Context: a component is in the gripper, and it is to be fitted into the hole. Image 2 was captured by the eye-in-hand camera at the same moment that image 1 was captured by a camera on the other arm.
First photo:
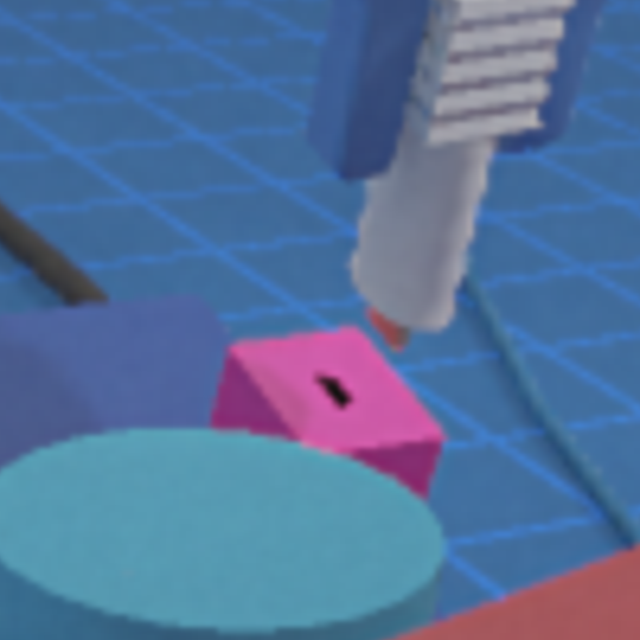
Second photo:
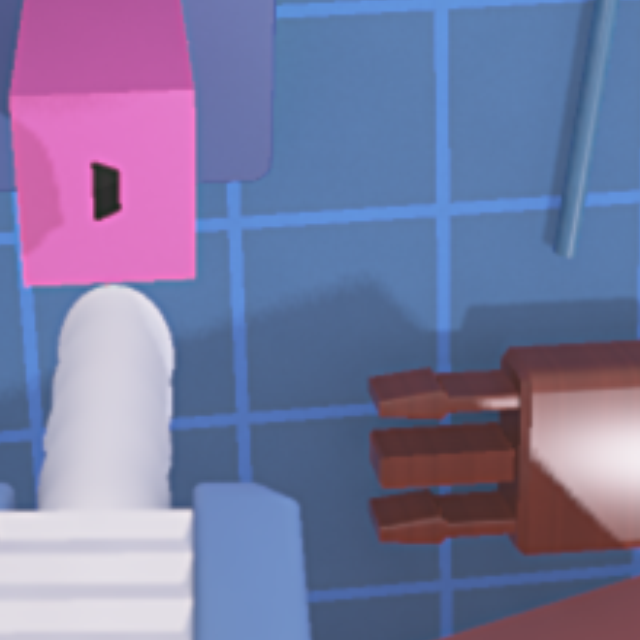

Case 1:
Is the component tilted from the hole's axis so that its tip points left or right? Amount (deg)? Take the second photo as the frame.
Right, 4°
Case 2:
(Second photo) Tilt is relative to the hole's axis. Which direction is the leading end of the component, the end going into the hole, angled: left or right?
right
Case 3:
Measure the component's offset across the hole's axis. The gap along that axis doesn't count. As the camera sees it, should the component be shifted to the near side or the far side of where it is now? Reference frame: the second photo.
the near side
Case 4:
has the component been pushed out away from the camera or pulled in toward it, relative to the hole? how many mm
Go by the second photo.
pushed out away from the camera, 5.0 mm
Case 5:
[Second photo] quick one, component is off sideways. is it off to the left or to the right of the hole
to the right
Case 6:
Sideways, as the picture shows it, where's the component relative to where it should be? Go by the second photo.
Too far right
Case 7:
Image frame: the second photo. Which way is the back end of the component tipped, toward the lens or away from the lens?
Away from the lens
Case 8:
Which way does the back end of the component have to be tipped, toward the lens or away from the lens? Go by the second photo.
Toward the lens
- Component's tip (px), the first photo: (390, 333)
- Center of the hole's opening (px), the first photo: (335, 390)
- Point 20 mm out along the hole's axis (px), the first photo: (382, 219)
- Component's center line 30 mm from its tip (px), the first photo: (455, 62)
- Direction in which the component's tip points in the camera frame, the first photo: [-0.09, 0.69, 0.72]
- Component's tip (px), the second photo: (119, 312)
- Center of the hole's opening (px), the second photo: (106, 191)
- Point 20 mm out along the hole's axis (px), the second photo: (107, 337)
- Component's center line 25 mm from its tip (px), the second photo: (98, 568)
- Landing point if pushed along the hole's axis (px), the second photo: (118, 240)
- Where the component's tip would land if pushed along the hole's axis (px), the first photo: (366, 419)
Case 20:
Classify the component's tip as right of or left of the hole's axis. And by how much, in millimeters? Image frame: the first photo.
Right, 3.7 mm
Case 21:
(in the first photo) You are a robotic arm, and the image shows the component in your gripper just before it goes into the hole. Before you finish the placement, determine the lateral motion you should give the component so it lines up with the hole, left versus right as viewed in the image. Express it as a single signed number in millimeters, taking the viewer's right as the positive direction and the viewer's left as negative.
-3.7 mm
